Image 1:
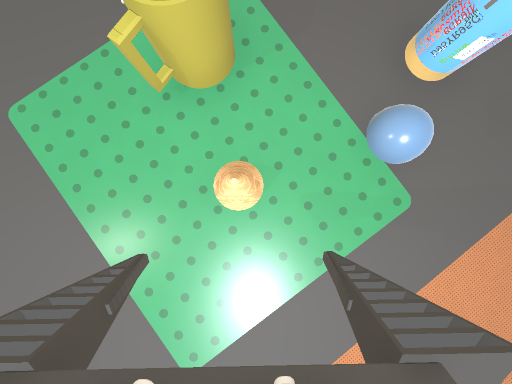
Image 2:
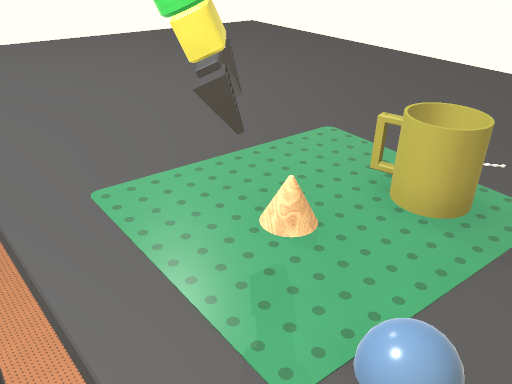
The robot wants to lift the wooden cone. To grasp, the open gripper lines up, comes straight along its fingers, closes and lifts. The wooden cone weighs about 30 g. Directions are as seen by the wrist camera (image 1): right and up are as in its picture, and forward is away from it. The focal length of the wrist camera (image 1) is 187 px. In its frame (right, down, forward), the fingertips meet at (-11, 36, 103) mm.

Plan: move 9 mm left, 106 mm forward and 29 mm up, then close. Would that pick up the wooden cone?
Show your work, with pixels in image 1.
Open fingertips: (195, 198) and (281, 197)
Their height above the table: 12 mm
Way in: clear.
The fingers overlap it by 11 mm from their tips.
They meet a corner or a slope.
That's too steep for friction to hold.
Answer: No.

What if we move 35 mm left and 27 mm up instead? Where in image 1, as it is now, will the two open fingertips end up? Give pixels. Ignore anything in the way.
(85, 208) and (260, 206)

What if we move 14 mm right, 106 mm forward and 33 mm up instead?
(215, 194) and (301, 193)

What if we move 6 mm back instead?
(141, 261) and (327, 259)

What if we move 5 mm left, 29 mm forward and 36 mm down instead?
(165, 294) and (300, 292)

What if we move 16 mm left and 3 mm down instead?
(119, 263) and (294, 260)

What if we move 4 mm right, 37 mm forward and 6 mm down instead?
(182, 248) and (310, 246)

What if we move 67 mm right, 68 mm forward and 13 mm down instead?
(265, 246) and (369, 244)

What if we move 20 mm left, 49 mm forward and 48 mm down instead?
(158, 296) and (276, 294)
